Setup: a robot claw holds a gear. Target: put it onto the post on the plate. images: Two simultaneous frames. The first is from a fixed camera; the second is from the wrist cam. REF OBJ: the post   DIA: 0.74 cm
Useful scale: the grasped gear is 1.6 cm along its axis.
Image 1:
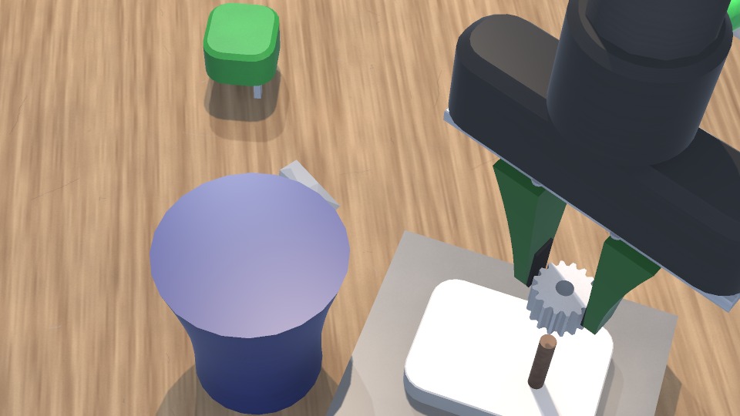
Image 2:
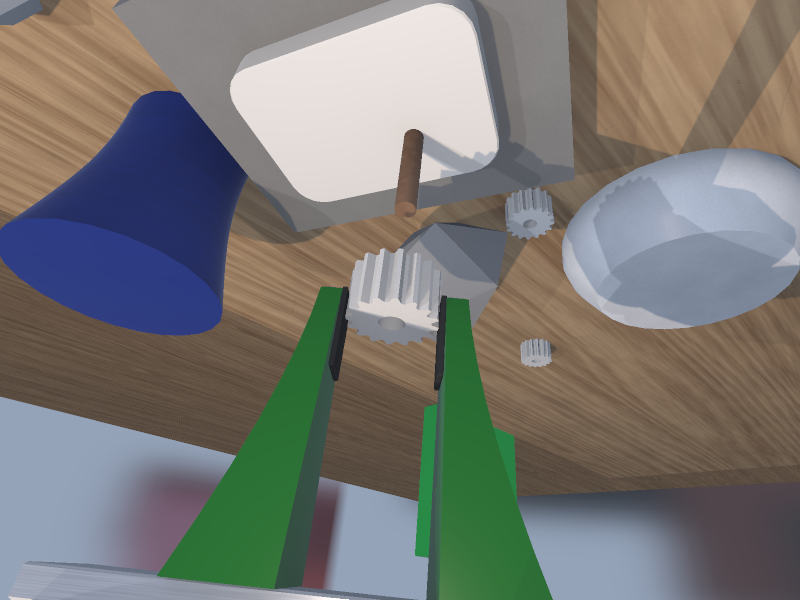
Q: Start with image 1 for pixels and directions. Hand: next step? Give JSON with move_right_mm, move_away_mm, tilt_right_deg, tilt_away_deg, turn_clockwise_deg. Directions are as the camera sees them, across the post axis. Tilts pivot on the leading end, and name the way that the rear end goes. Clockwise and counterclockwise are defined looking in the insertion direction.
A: {"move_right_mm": 0.1, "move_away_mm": 0.0, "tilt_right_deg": 0, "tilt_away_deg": 0, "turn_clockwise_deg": 0}
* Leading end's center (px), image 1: [558, 308]
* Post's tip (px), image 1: [548, 341]
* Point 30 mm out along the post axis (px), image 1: [559, 305]
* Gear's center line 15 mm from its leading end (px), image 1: [564, 289]
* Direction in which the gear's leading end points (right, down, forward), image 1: [-0.04, 0.59, 0.81]
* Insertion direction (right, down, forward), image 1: [-0.04, 0.59, 0.81]
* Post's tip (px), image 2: [405, 209]
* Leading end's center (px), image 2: [397, 276]
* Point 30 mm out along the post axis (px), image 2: [396, 284]
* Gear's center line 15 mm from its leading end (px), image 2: [392, 320]
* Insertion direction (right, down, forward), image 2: [0.09, -0.84, 0.53]
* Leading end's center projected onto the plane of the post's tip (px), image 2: [405, 210]
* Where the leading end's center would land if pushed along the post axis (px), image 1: [548, 341]
